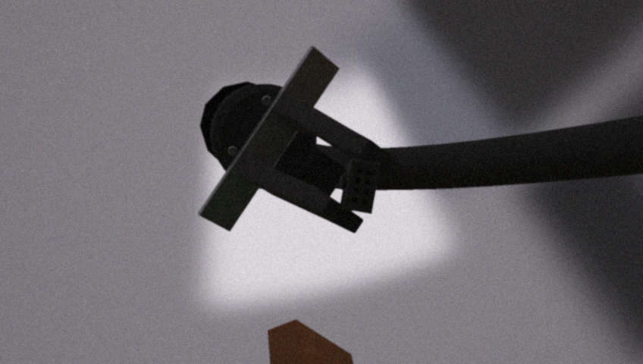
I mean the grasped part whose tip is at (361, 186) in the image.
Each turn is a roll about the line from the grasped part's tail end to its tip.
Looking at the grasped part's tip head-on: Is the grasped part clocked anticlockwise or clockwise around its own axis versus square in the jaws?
Anticlockwise
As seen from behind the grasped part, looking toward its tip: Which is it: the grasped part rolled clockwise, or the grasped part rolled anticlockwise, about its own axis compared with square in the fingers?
Clockwise
